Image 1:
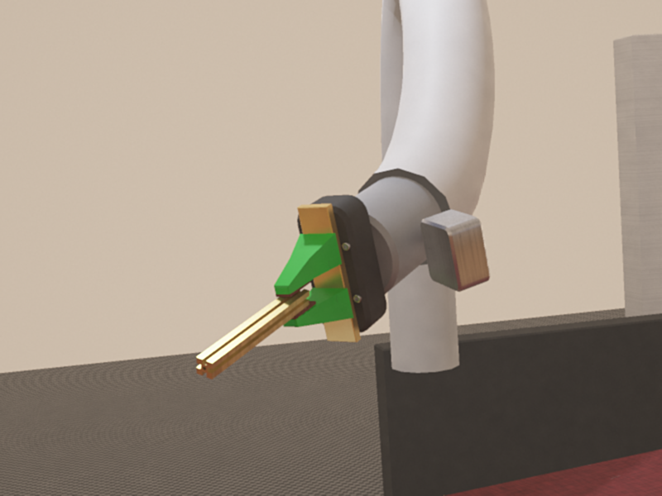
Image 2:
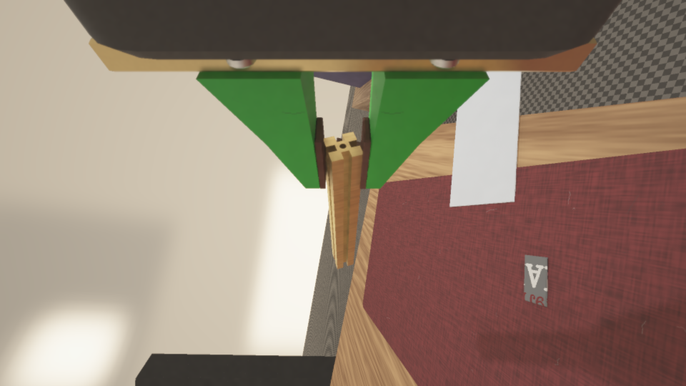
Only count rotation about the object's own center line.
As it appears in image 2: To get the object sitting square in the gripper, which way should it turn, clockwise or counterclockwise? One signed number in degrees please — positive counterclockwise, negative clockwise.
-17.4
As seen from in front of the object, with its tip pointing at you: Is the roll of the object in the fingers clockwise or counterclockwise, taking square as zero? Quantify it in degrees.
17.4 degrees clockwise
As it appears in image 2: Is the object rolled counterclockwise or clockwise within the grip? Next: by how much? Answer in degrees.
17.4 degrees counterclockwise
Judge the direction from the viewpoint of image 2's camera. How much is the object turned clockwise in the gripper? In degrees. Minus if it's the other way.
-17.4
